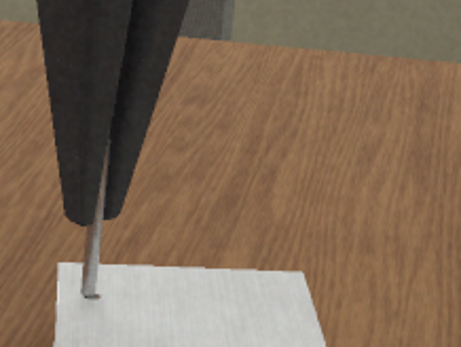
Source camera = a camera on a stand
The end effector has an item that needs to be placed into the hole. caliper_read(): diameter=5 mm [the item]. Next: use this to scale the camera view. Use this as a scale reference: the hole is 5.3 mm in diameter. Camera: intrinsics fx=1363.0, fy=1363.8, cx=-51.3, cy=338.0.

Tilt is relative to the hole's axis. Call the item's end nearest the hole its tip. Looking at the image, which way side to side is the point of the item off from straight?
Left
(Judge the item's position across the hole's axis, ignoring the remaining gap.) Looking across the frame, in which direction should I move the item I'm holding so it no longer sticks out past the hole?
To the right.
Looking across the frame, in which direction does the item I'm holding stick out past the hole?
To the left.
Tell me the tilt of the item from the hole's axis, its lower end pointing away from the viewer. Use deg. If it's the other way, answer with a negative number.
-2
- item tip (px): (87, 294)
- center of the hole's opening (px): (92, 295)
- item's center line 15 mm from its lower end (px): (91, 252)
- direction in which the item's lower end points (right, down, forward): [-0.04, 0.90, 0.44]
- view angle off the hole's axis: 64°
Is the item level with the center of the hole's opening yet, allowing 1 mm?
yes
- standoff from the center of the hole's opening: 0.2 mm
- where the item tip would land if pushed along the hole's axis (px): (87, 295)
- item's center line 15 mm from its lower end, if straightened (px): (90, 253)
